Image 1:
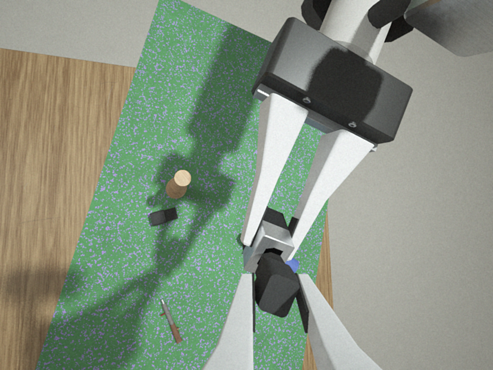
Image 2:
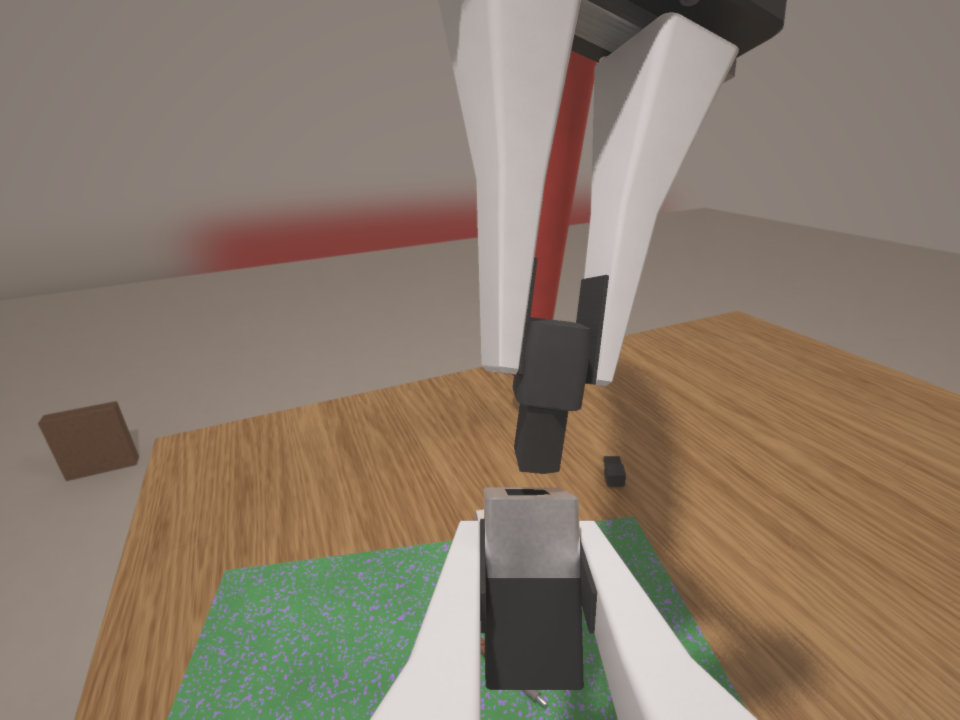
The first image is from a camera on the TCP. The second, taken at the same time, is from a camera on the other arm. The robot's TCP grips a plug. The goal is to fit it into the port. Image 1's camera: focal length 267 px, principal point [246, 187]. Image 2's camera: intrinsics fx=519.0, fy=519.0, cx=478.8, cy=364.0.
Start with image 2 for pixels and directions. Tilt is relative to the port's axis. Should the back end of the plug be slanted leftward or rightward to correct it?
It should be slanted leftward.
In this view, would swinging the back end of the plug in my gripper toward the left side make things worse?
No
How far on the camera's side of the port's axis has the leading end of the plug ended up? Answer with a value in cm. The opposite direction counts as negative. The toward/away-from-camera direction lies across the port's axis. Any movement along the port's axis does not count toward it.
0.0
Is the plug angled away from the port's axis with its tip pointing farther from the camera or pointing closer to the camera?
Farther
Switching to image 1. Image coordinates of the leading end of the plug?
[266, 266]
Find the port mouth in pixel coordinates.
[269, 259]
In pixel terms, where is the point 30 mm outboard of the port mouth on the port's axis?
[276, 297]
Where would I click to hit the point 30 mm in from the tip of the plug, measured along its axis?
[276, 289]
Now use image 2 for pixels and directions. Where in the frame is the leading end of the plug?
[535, 461]
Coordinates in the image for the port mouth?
[526, 491]
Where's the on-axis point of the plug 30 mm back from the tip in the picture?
[552, 348]
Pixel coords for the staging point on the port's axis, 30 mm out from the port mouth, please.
[525, 376]
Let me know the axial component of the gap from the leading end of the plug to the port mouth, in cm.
0.8 cm
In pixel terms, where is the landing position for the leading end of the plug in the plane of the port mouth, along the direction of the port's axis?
[536, 491]
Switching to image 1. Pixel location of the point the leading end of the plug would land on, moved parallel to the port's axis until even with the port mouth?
[265, 257]
